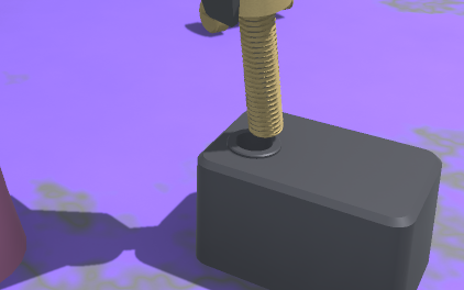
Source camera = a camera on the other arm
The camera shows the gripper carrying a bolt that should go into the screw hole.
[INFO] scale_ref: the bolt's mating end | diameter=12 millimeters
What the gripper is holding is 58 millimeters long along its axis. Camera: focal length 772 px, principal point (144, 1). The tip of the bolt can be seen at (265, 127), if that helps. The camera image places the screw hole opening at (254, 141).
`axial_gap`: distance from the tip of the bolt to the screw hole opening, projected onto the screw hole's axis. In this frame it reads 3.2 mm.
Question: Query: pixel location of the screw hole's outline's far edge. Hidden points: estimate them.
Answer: (254, 132)
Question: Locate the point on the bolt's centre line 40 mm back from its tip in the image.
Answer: (257, 26)
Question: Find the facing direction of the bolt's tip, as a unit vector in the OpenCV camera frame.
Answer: [0.14, 0.88, 0.45]
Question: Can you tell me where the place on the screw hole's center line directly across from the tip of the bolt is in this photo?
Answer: (254, 133)
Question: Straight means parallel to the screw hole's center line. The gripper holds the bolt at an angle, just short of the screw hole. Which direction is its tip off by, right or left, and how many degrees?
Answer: Right, 6 degrees
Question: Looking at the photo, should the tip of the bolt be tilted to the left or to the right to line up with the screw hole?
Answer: To the left.
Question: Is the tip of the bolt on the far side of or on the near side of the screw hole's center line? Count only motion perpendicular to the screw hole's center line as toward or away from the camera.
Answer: far side
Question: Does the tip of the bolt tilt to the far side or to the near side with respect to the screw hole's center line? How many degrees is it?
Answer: far side, 9 degrees
